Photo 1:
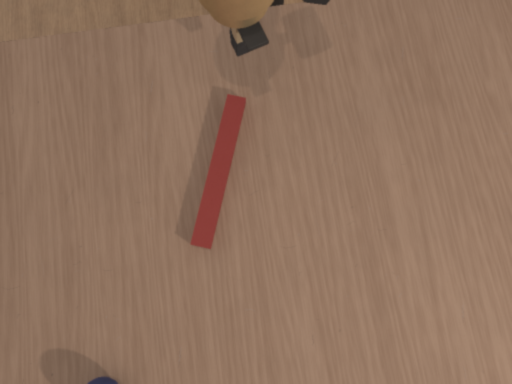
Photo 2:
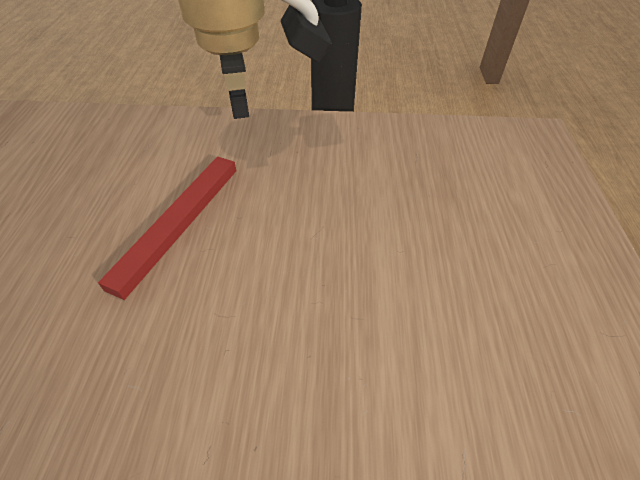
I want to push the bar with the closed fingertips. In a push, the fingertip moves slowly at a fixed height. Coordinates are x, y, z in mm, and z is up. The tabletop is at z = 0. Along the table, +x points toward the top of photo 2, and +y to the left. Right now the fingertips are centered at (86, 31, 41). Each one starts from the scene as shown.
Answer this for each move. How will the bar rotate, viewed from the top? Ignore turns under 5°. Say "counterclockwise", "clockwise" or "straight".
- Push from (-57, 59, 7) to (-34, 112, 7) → clockwise
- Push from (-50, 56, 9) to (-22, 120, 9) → counterclockwise
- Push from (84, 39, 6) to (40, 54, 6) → straight
